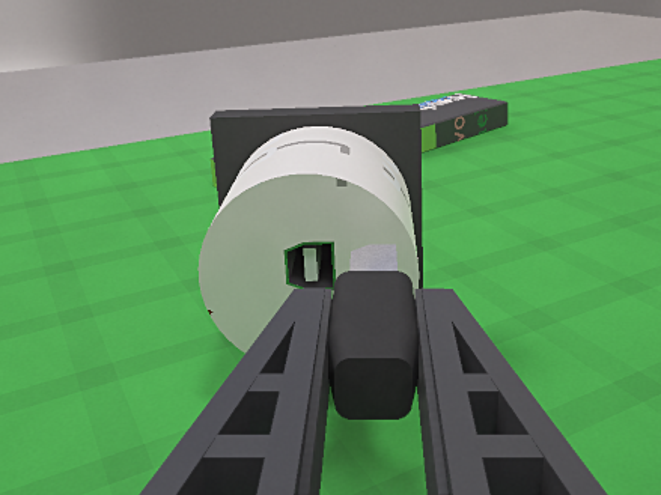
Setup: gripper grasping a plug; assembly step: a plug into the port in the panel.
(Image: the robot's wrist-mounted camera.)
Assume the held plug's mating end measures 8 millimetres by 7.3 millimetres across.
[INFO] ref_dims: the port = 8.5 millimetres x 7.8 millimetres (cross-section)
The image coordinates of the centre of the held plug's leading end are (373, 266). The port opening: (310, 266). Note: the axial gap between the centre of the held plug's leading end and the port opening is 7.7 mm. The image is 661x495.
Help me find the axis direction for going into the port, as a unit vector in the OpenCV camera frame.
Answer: [0.00, -0.31, 0.95]
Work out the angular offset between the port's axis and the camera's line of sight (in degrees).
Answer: 26°
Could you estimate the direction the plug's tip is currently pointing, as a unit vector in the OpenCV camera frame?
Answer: [0.00, -0.31, 0.95]
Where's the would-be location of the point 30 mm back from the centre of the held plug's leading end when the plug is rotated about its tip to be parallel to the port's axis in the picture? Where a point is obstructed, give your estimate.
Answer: (373, 371)
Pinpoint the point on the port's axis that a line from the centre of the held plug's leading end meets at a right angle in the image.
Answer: (306, 286)
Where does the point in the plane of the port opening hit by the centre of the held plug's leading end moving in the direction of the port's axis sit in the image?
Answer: (373, 247)
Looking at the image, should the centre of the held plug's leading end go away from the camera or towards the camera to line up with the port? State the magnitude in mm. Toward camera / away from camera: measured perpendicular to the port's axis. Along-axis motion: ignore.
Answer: Away, 4.9 mm
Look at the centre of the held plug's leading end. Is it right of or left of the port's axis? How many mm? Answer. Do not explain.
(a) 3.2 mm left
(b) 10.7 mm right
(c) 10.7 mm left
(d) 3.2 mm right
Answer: b
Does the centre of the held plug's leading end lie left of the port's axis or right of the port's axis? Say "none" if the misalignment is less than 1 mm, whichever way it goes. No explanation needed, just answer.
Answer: Right
